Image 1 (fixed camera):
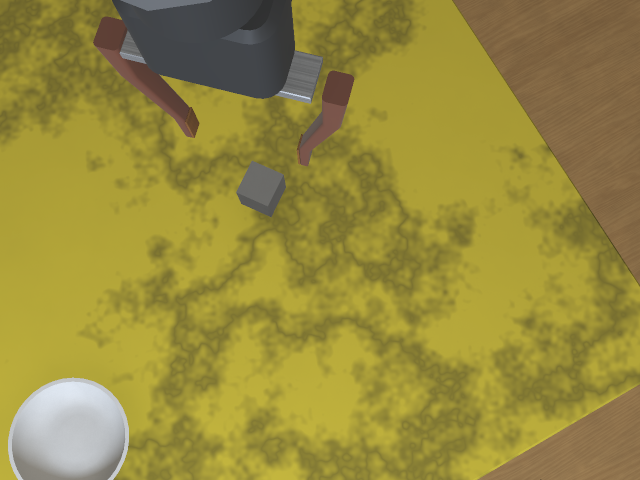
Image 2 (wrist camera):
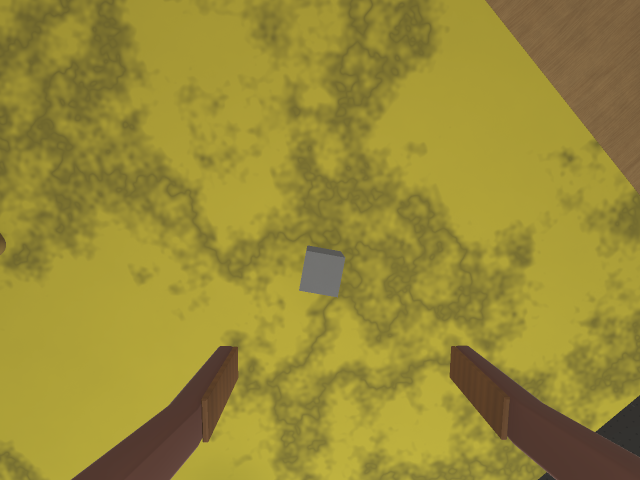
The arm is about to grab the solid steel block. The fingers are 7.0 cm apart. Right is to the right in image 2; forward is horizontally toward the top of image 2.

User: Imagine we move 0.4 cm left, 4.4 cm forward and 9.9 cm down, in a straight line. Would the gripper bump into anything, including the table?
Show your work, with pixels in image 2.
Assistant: Path of the gripper's tip: (344, 361) to (323, 222)
Height above the table: 14.3 cm to 4.4 cm
Nothing is in the way.
Answer: No
